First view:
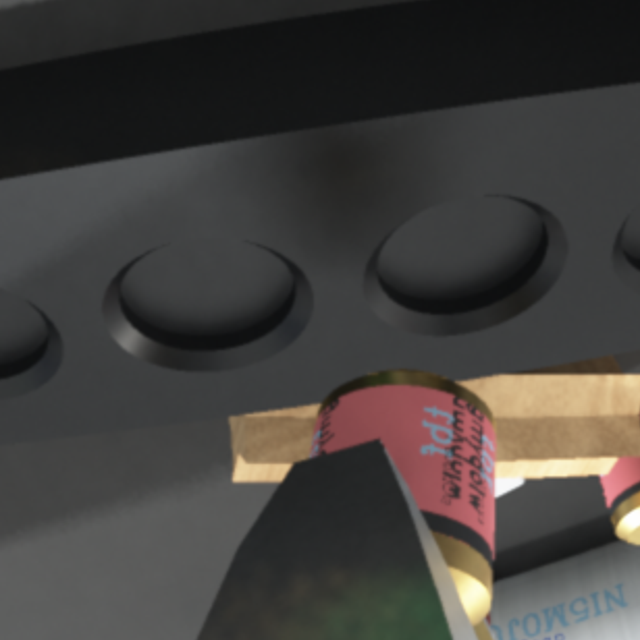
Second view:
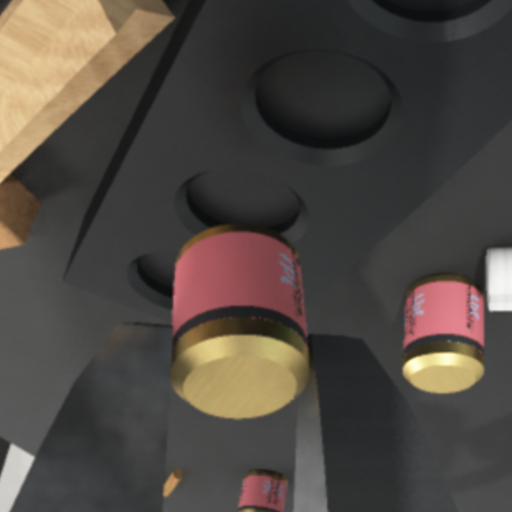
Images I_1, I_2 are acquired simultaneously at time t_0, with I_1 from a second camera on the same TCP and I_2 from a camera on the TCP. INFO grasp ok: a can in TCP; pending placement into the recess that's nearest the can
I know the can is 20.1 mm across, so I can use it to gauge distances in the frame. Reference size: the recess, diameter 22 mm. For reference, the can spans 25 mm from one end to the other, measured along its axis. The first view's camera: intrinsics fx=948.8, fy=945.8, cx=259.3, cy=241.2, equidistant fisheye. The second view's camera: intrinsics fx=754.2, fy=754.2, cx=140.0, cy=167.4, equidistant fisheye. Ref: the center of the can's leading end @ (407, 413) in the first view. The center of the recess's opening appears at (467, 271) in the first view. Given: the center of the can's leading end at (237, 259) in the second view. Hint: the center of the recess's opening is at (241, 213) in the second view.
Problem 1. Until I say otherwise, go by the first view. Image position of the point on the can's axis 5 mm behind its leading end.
(403, 450)

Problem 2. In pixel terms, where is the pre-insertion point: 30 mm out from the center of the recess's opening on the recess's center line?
(526, 485)

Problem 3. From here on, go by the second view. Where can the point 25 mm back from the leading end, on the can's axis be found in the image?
(240, 386)

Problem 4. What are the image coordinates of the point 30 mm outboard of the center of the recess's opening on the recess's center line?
(213, 355)

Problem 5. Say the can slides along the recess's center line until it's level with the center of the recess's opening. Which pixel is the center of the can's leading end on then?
(252, 178)

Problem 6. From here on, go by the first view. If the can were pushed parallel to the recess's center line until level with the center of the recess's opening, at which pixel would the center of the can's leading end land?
(382, 297)

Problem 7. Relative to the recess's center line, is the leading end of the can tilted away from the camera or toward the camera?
Away

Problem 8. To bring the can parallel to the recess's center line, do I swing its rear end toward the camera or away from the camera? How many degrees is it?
Away, 7°

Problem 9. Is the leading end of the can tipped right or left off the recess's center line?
Right

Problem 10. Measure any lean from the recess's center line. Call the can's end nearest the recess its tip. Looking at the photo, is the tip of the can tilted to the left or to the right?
To the right.
